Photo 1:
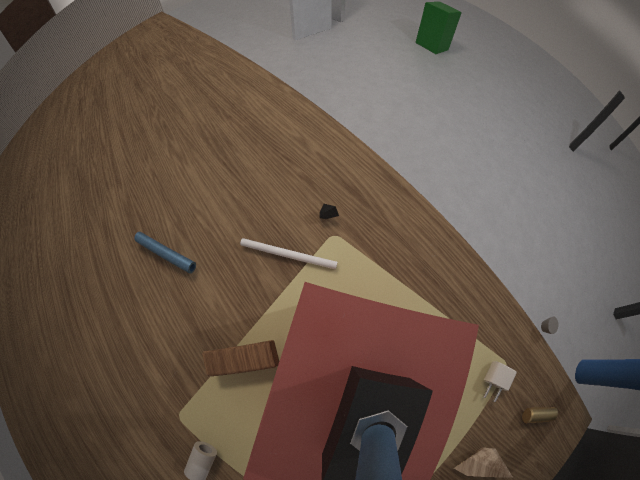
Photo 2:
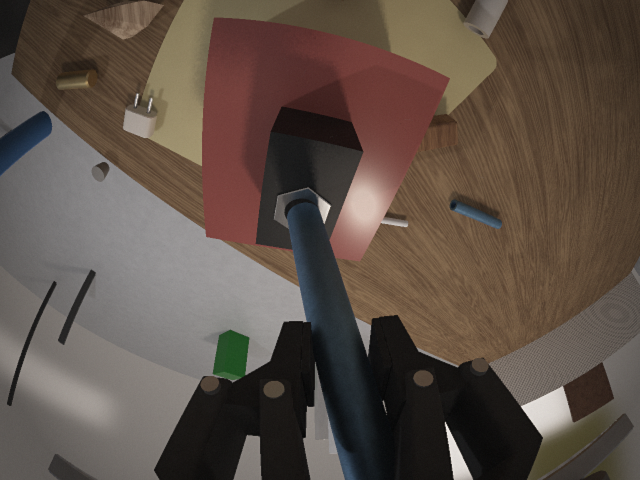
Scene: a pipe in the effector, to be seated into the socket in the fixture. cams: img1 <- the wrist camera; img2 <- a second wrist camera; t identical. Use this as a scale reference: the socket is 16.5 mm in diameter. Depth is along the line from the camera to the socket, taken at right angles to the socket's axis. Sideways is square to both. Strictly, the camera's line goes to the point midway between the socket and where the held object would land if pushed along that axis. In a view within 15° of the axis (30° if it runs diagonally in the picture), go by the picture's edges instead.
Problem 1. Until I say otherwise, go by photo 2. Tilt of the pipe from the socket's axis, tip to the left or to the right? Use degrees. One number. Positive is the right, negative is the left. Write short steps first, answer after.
Tip at [303, 216]
50 mm back along its center line: [328, 311]
If it were straight, that would be at [300, 314]
The difference has a component of 27.5 px to the right
At about 3.02 px/mm, that's 27.5 / 3.02 = 9.1 mm
Its rear end leans asin(9.1 / 50) = 10° that way, so its tip points to the left
=> -10

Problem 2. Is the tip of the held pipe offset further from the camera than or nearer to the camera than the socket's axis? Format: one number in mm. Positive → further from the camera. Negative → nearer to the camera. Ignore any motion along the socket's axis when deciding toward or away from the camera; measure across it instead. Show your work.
Photo 2: tip at [303, 216], socket at [301, 212]
Photo 1: tip at [378, 438], socket at [379, 436]
Let g be the gap along the axis, d the offset away from photo 2's camera, and s the offset to the right in photo 2
s ≈ 1.0 mm
In photo 2 it looks 1.5 mm out along the axis: 0.63 g + 0.78 d - 0.01 s = 1.5
In photo 1 it looks 0.9 mm out along the axis: 0.46 g - 0.76 d - 0.46 s = 0.9
Solving: g = 2.6 mm, d = -0.2 mm
=> -0.2
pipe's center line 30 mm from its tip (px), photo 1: [378, 469]
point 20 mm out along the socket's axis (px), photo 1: [388, 454]
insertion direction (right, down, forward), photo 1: [0.00, 0.35, 0.94]
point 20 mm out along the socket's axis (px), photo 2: [300, 243]
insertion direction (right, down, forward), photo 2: [-0.04, -0.69, 0.72]
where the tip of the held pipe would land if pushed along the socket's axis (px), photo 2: [304, 212]
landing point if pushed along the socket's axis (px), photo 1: [377, 436]

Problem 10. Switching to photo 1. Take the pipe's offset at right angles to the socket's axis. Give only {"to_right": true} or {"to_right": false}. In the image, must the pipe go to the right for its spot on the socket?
{"to_right": true}

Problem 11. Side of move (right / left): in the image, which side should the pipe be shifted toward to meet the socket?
Right
